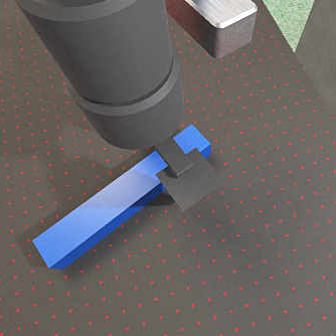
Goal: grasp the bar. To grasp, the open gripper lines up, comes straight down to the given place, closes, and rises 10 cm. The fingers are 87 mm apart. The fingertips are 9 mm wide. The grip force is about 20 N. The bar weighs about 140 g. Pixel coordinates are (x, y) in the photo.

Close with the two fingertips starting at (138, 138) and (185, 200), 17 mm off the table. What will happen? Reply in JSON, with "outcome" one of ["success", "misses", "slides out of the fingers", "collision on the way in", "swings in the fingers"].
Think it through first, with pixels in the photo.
Way in: clear.
The fingers overlap it by 9 mm from their tips.
Width at the pads: 31 mm
Once gripped, the pads press on it head-on.
Weight: about 140 g
Center of mass: (130, 193), 40 mm horizontally from the middle of where it's gripped
The pads can hold that.
Answer: {"outcome": "success"}
